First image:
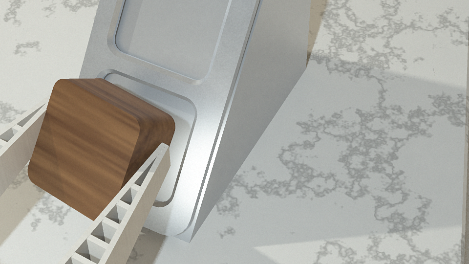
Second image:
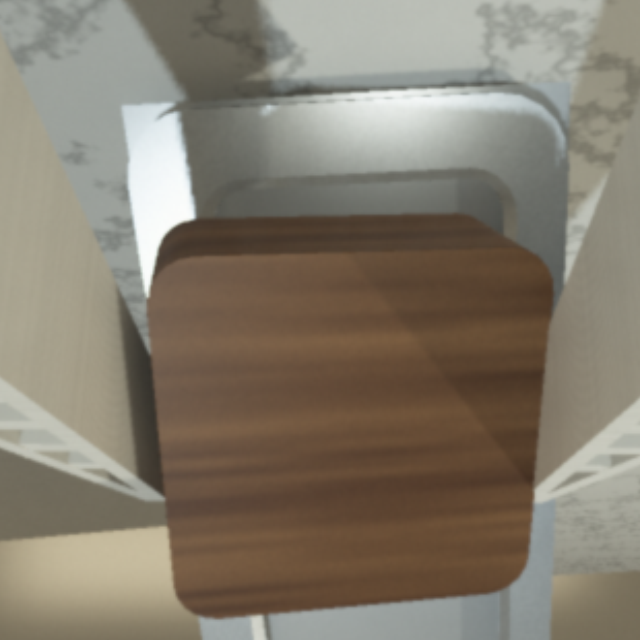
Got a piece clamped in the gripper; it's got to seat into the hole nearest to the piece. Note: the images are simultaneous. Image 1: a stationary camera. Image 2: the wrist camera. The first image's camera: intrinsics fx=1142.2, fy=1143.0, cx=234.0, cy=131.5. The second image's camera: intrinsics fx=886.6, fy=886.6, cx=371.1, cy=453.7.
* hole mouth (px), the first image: (134, 137)
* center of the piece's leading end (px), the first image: (118, 147)
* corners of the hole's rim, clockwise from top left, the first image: (102, 69), (196, 105), (166, 207), (74, 168)
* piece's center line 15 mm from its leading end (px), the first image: (97, 149)
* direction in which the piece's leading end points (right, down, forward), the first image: [0.53, -0.05, 0.85]
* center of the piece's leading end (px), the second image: (330, 379)
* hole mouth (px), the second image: (363, 330)
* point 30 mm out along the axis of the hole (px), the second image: (358, 388)
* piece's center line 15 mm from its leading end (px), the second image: (344, 413)
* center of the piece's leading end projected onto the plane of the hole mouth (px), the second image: (339, 332)
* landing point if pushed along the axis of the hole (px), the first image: (142, 140)
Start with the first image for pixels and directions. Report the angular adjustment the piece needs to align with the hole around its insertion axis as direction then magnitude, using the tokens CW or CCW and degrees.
CCW 4
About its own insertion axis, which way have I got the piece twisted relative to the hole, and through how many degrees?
Clockwise, through 4 degrees.
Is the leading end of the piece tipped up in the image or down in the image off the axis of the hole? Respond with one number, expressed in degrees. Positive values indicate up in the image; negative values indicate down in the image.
-6
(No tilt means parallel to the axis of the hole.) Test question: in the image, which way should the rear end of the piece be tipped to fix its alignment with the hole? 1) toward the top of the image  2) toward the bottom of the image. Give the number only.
2
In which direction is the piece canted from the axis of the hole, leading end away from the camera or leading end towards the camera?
towards
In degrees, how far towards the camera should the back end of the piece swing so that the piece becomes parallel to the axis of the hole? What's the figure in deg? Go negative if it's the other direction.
9
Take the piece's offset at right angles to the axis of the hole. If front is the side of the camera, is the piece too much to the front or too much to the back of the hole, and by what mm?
Too much to the front, 4 mm.
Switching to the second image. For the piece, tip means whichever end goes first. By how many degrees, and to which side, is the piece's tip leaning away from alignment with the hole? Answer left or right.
11 degrees, left
